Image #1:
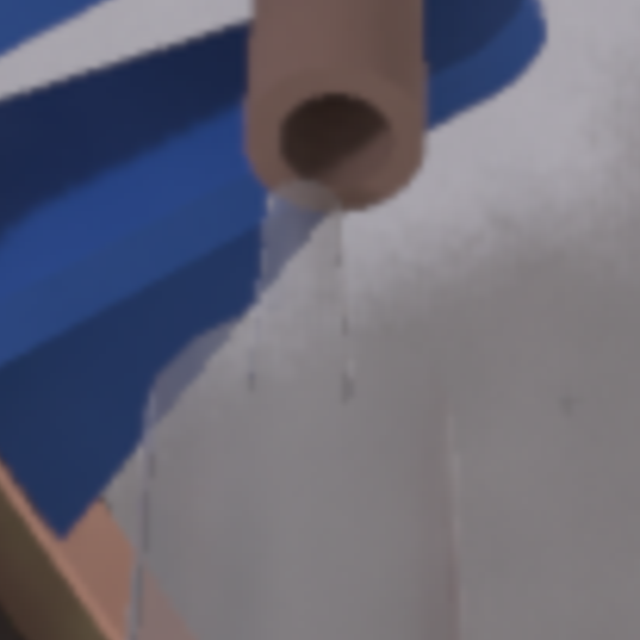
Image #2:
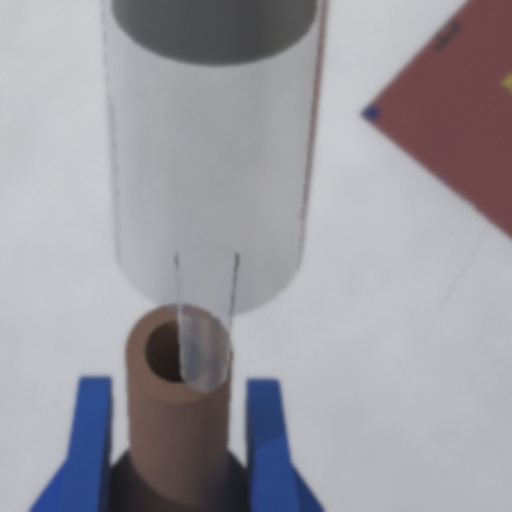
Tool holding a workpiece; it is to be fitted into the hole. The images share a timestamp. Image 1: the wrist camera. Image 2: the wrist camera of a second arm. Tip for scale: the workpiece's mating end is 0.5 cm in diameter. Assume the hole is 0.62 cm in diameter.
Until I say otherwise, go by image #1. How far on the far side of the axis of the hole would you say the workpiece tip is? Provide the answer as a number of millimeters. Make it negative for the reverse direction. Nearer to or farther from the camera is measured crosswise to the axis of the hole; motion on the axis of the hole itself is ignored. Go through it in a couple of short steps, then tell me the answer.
Image #1: leading end at (303, 209), hole at (335, 141)
Image #2: leading end at (204, 369), hole at (178, 350)
Let g be the gap along the axis, d the offset away from image #1's camera, and s the offset to the right in image #1
s ≈ -1.7 mm
In image #1 it looks 3.7 mm out along the axis: 0.6 g + 0.8 d + 0.01 s = 3.7
In image #2 it looks -1.5 mm out along the axis: 0.56 g - 0.37 d + 0.74 s = -1.5
Solving: g = 1.8 mm, d = 3.3 mm
Answer: 3.3
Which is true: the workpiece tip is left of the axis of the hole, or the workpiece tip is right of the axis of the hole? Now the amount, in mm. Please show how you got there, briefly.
Leading end at (303, 209), hole at (335, 141)
Gap along the axis ≈ 1.7 mm
Pushed straight in, it lands at (304, 189)
Its miss has a component of 30.8 px left
Scale that way ≈ 18.59 px/mm
Offset = 30.8 / 18.59 = 1.7 mm
Answer: 1.7 mm left
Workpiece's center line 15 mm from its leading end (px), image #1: (299, 400)
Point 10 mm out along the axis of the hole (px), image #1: (335, 260)
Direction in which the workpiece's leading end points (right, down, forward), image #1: [0.06, -0.48, 0.88]
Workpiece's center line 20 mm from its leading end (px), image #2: (208, 207)
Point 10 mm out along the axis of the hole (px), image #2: (179, 277)
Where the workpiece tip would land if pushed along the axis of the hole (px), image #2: (204, 382)
